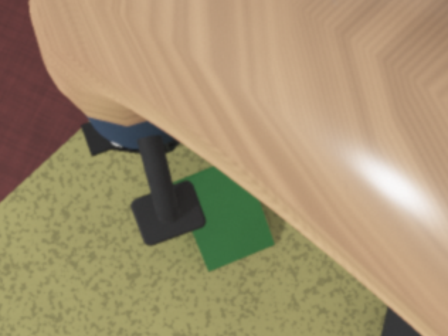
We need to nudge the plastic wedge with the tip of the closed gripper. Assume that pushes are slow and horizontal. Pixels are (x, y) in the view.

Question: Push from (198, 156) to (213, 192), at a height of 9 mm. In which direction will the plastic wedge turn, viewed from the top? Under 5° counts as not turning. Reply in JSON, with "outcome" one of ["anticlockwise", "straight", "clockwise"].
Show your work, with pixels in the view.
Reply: In the view, it goes mostly down.
The center of mass is at (220, 204).
The push's line passes through the center of mass.
Pushing down, through the center of mass, slides it with almost no turn.
Answer: {"outcome": "straight"}
